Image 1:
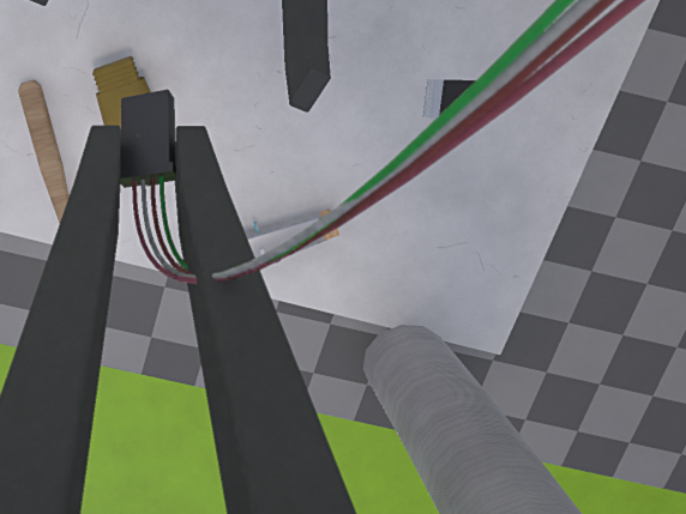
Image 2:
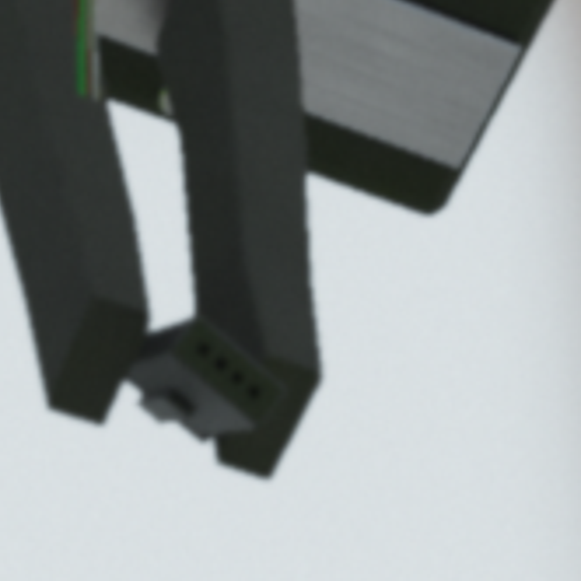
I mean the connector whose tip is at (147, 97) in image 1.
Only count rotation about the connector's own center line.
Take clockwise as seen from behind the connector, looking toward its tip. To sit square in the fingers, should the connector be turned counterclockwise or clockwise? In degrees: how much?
clockwise, 21.0 degrees

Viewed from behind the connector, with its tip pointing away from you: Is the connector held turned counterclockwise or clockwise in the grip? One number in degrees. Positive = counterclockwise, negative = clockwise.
+21.0

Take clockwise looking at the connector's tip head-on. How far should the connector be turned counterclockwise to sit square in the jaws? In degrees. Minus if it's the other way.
+21.0

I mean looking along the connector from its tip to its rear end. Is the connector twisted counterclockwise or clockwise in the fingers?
clockwise
